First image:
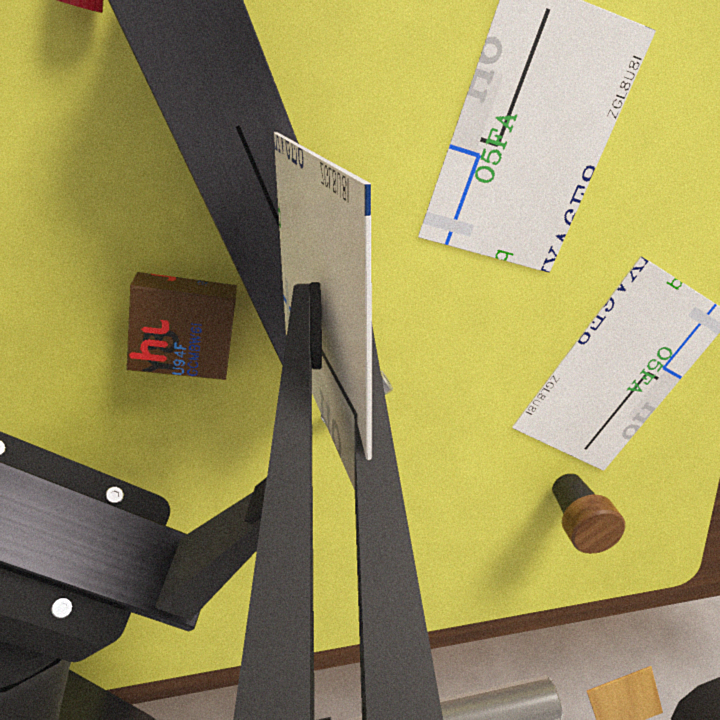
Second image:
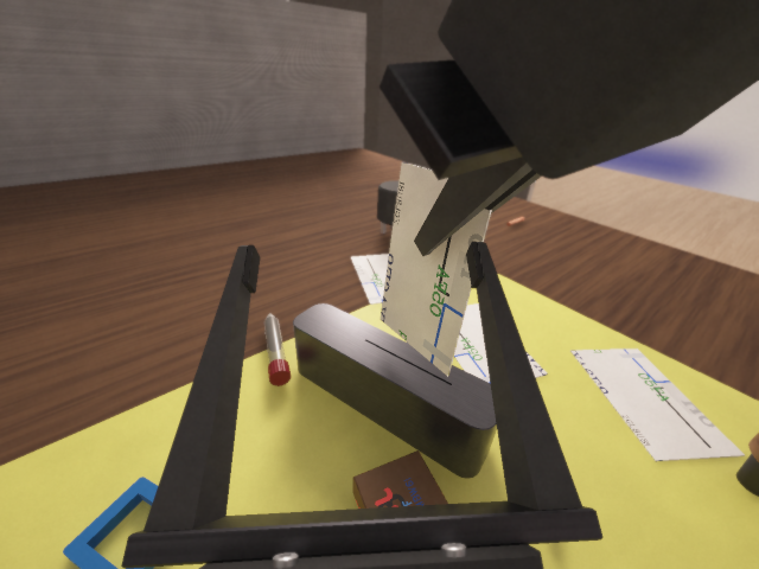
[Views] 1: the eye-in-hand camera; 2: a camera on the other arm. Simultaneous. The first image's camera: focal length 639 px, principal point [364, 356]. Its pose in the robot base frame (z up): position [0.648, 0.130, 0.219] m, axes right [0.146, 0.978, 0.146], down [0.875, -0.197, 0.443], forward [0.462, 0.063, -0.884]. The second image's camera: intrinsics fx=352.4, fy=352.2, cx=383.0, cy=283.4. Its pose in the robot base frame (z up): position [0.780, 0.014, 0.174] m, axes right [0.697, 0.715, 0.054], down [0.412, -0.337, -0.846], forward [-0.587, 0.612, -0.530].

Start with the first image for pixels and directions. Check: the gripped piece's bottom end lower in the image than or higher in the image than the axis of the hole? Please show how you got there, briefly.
Leading end at [281, 239], hole at [277, 220]
Gap along the axis ≈ 12.3 mm
Pushed straight in, it lands at [280, 227]
Its miss has a component of 6.3 px toward the bottom of the picture
Scale that way ≈ 3.49 px/mm
Offset = 6.3 / 3.49 = 1.8 mm
Final answer: lower
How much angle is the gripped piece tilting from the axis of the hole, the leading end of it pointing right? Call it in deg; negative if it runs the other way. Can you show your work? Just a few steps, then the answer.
Leading end at [281, 239]
50 mm back along its center line: [319, 296]
If it were straight, that would be at [290, 310]
The difference has a component of 30.3 px right
At about 5.07 px/mm, that's 30.3 / 5.07 = 6.0 mm
Its tail end leans asin(6.0 / 50) = 7° that way, so its leading end points left
Final answer: -7
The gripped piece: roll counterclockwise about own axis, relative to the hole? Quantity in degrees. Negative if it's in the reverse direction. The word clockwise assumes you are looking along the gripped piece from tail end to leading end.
-20
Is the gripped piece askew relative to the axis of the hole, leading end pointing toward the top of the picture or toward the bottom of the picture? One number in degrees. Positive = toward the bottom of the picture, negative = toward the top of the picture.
3
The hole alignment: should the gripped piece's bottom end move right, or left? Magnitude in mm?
0.6 mm left
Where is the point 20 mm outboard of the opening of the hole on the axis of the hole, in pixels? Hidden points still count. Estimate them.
[280, 241]
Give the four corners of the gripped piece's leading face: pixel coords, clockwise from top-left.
[274, 138], [277, 138], [288, 328], [285, 328]
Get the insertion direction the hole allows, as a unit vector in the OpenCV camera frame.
[-0.15, -0.44, 0.88]
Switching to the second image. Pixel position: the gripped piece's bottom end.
[410, 345]
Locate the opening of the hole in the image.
[405, 360]
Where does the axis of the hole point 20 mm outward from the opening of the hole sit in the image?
[409, 331]
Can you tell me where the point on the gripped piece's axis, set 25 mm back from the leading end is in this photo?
[418, 302]
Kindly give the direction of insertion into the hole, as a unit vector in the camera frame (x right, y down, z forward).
[-0.05, 0.85, 0.53]
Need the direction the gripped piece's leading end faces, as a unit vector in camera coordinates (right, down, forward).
[-0.12, 0.89, 0.43]
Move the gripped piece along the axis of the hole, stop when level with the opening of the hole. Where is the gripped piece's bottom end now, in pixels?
[408, 362]
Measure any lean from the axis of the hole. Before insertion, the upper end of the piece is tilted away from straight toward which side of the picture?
Right
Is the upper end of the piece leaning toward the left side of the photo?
No
